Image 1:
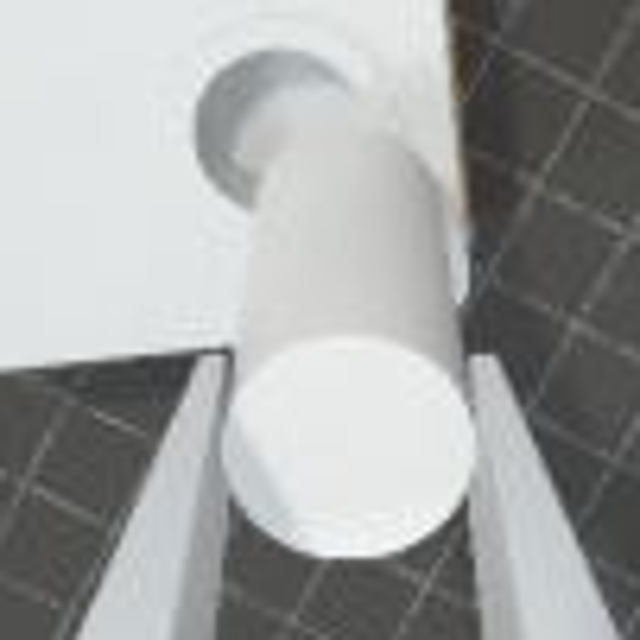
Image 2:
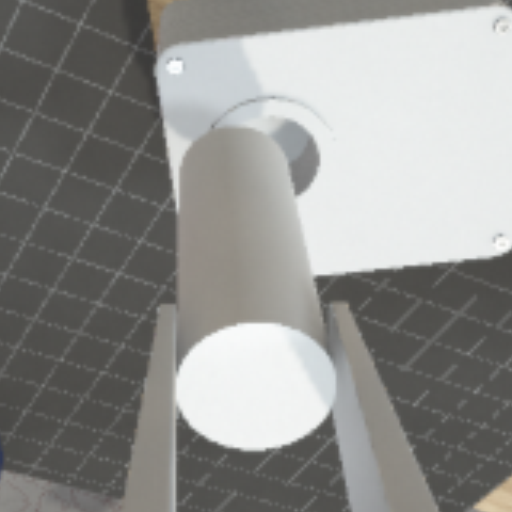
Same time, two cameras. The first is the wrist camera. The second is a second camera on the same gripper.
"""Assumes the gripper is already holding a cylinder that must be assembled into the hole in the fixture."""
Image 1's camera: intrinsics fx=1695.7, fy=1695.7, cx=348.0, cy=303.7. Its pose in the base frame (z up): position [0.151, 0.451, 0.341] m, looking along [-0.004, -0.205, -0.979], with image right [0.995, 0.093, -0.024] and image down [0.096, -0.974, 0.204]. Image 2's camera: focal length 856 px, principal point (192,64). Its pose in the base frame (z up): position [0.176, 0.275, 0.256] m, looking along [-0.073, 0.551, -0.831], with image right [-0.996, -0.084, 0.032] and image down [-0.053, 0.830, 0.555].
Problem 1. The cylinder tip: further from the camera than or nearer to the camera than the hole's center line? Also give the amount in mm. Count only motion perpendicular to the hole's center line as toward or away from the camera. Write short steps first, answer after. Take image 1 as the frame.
Image 1: tip at (348,212), hole at (280,134)
Image 2: tip at (233,175), hole at (269,161)
Let g be the gap along the axis, d the offset away from image 1's camera, and s the offset to the right in image 1
s ≈ 10.8 mm
In image 1 it looks 10.2 mm out along the axis: 0.31 g + 0.95 d - 0.06 s = 10.2
In image 2 it looks 1.7 mm out along the axis: 0.48 g - 0.85 d - 0.22 s = 1.7
Solving: g = 18.2 mm, d = 5.5 mm
=> Further, 5.5 mm
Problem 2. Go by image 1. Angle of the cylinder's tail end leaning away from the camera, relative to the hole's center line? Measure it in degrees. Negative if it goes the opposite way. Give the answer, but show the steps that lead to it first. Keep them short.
If it were straight, the cylinder would be seen about 20° from end-on
It's seen about 20° from end-on
Its tail end leans 20 - 20 = 0°
=> 0
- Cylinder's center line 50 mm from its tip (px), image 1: (348,359)
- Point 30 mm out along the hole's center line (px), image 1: (272,201)
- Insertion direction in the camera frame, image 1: [0.00, -0.40, 0.92]
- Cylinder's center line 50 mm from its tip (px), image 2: (247,303)
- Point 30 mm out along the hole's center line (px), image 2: (280,222)
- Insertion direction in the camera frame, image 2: [-0.01, -0.37, 0.93]
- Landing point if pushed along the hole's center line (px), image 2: (230,141)
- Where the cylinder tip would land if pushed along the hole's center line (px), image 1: (348,172)
